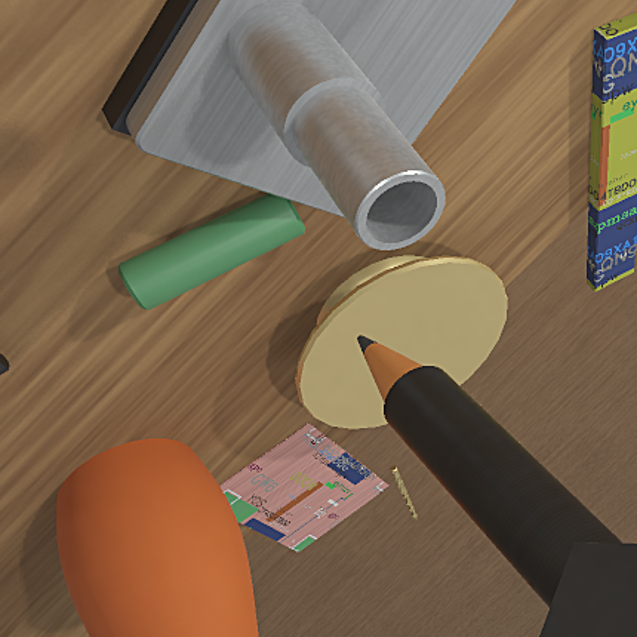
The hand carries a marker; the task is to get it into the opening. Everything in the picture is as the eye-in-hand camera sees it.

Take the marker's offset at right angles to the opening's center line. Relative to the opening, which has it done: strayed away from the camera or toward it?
toward

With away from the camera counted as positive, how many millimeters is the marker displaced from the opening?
-21 mm

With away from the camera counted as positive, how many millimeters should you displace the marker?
21 mm

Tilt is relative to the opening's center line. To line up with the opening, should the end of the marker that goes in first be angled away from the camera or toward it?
toward

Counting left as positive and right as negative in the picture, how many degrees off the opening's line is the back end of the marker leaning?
-8.2°

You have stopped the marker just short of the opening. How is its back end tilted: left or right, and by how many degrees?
Right, 8.2°

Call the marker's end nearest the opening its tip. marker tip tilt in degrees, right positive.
-8.2

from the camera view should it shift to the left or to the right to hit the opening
to the right
